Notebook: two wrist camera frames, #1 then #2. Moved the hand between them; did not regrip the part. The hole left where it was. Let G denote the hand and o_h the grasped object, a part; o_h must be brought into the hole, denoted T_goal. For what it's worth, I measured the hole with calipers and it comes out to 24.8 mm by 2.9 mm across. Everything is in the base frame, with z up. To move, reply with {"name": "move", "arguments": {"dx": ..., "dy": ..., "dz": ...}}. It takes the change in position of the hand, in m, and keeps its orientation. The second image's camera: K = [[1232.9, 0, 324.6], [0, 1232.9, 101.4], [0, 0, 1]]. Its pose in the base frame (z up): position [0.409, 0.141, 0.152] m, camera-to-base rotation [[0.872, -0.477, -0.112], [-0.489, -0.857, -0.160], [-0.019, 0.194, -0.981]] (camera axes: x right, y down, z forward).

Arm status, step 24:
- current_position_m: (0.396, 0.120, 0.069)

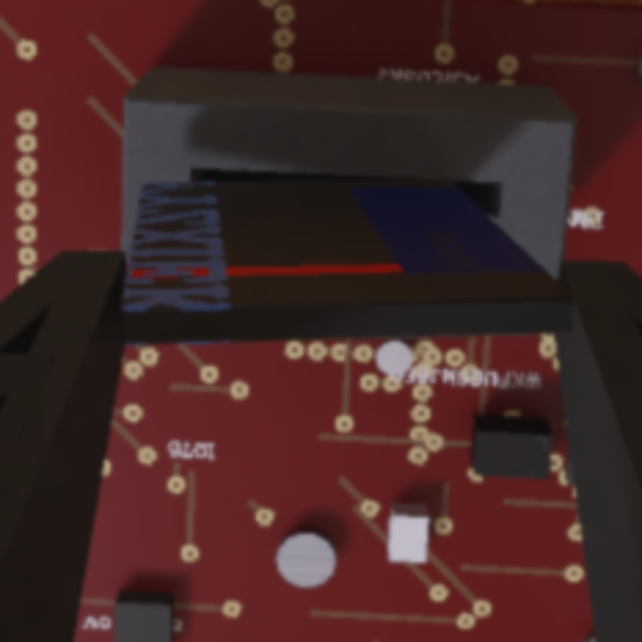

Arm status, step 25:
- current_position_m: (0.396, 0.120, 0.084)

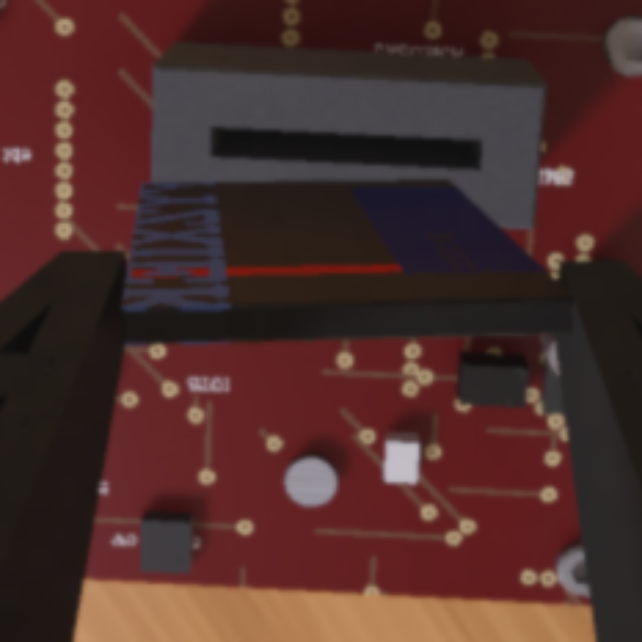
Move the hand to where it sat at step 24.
{"name": "move", "arguments": {"dx": 0.000, "dy": 0.000, "dz": -0.015}}

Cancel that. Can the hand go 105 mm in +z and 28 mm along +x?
{"name": "move", "arguments": {"dx": 0.028, "dy": 0.000, "dz": 0.105}}
